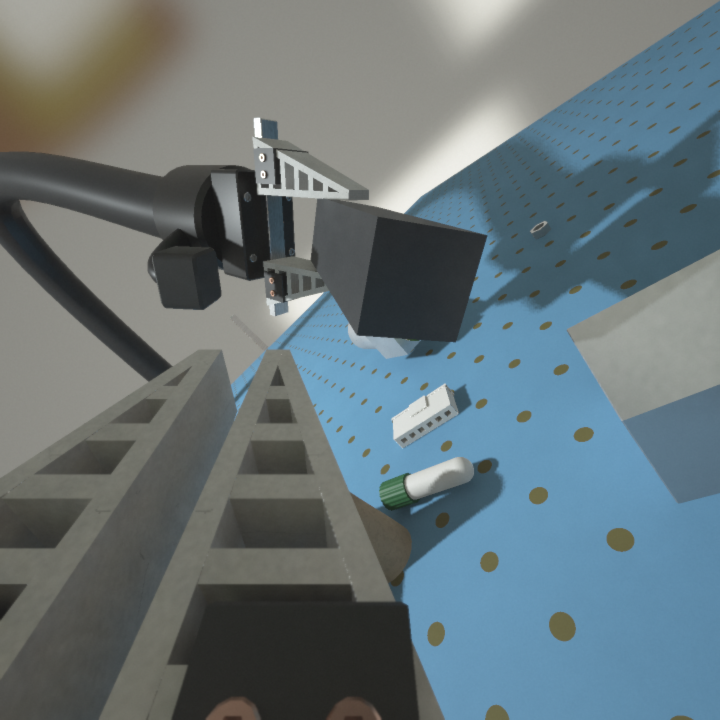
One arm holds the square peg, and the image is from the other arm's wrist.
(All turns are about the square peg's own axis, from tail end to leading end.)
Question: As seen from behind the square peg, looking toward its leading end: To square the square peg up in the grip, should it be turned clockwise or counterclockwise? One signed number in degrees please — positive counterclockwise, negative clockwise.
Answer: -8

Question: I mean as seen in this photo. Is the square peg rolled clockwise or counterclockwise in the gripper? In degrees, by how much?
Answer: Clockwise, 8°

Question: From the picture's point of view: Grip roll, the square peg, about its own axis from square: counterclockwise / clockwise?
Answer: Clockwise
